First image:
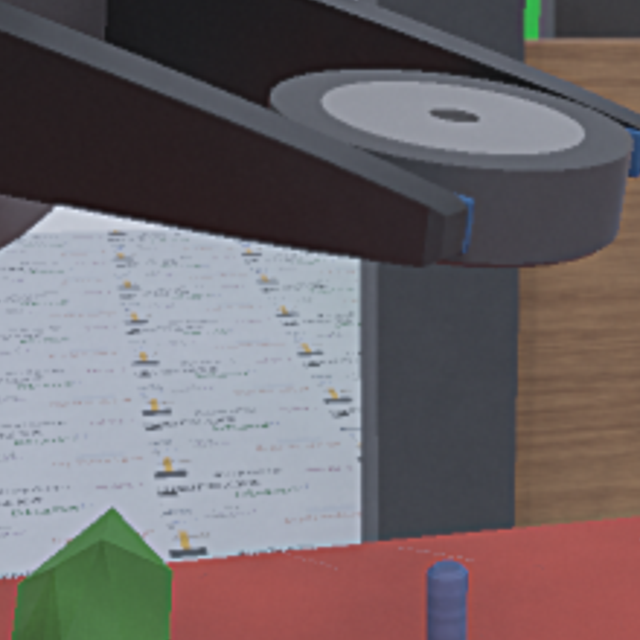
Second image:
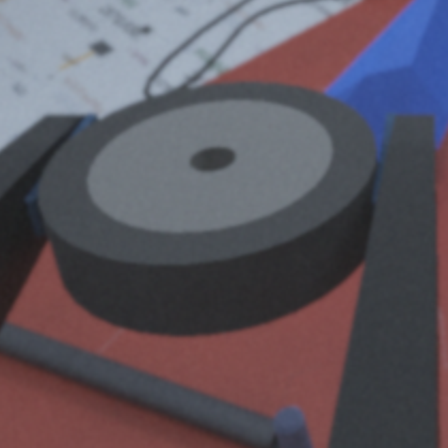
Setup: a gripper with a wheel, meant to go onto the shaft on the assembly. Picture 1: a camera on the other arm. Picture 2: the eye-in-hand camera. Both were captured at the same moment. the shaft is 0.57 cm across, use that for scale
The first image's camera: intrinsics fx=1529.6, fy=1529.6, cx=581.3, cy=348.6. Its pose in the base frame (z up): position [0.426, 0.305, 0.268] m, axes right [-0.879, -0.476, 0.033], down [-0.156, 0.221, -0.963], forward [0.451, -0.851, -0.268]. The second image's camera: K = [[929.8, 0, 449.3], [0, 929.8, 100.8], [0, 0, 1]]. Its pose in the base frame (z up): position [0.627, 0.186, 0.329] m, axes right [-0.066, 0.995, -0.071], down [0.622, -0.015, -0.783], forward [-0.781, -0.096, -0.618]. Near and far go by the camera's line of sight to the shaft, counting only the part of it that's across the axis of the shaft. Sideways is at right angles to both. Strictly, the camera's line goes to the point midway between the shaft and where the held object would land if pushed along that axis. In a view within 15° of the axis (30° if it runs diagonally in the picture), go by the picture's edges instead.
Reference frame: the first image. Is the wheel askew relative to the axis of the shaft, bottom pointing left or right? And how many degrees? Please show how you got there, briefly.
Bottom at [443, 207]
10 mm back along its center line: [452, 133]
If it were straight, that would be at [444, 130]
The difference has a component of 8.3 px right
At about 7.85 px/mm, that's 8.3 / 7.85 = 1.1 mm
Its tail end leans asin(1.1 / 10) = 6° that way, so its bottom points left
Answer: Left, 6 degrees
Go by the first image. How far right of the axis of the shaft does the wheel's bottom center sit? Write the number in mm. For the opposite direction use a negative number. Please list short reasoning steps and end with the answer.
Bottom at [443, 207], shaft at [447, 565]
Gap along the axis ≈ 50.1 mm
Pushed straight on, it lands at [440, 563]
Its miss has a component of 7.1 px left
Scale that way ≈ 7.24 px/mm
Offset = 7.1 / 7.24 = 1.0 mm
Answer: -1.0
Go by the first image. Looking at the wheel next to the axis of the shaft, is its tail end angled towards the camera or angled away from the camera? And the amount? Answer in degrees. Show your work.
If it were straight, the wheel would be seen about 80° from end-on
It's seen about 73° from end-on
Its tail end leans 80 - 73 = 7° towards the camera, so its bottom points away from the camera
Answer: Towards, 7 degrees
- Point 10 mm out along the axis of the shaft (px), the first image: [448, 498]
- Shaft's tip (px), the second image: [287, 417]
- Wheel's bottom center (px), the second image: [224, 229]
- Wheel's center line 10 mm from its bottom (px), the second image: [215, 172]
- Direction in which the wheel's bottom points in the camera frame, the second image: [0.02, 0.87, 0.49]
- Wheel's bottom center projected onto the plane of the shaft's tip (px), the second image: [286, 423]
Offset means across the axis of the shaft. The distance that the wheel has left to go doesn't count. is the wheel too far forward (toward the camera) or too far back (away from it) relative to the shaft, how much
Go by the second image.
too far forward, 1.1 mm
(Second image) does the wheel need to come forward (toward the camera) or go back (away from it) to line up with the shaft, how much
back, 1.1 mm
